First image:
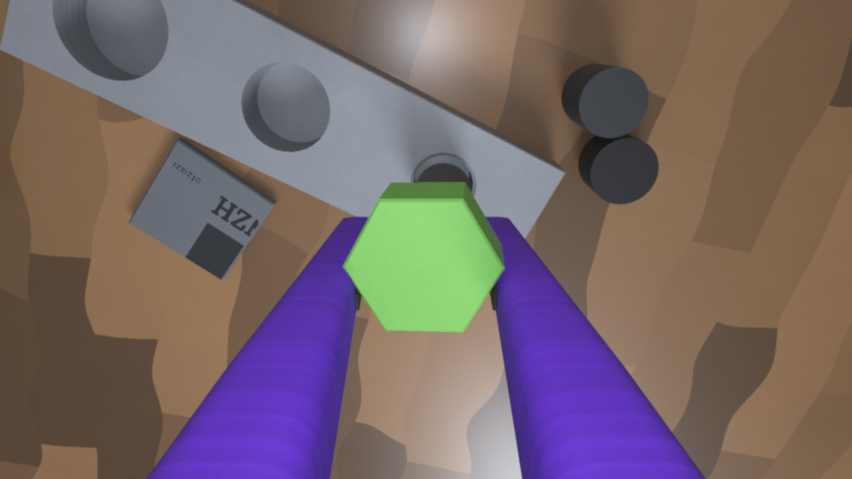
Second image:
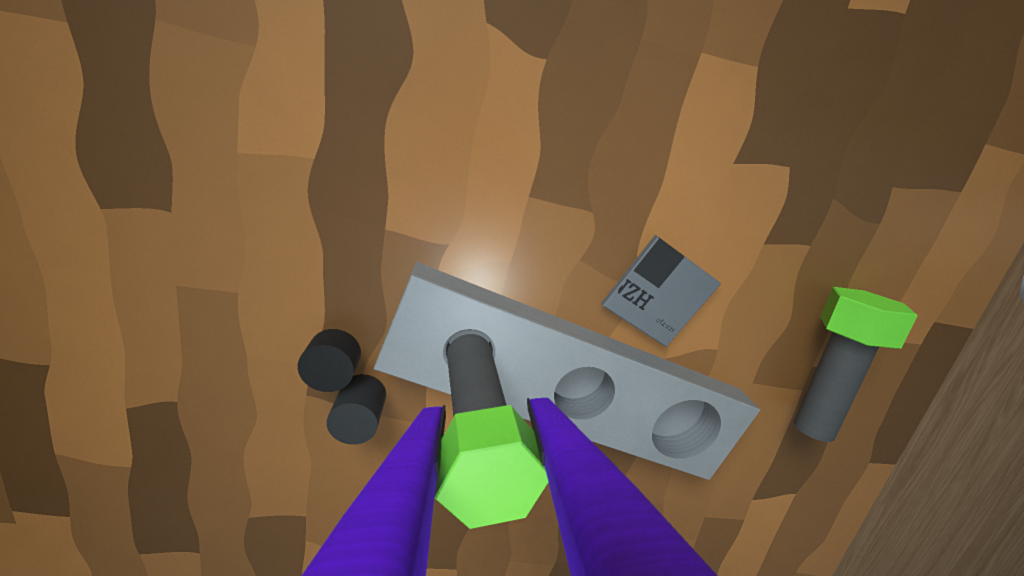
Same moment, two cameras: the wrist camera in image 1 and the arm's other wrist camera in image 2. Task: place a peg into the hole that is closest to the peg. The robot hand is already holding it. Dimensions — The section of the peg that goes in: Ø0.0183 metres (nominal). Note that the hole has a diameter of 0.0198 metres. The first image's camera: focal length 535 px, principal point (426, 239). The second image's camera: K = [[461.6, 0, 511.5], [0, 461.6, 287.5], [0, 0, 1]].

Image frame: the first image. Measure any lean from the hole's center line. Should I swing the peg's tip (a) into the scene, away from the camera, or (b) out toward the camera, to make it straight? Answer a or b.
b
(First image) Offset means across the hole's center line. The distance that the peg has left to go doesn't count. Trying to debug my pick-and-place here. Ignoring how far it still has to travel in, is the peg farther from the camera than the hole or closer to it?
Farther
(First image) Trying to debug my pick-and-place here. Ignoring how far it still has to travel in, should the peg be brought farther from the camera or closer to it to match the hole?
Closer
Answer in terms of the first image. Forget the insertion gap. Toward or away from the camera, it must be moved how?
Toward the camera
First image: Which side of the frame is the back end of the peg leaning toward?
Left
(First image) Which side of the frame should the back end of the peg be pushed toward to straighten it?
Right
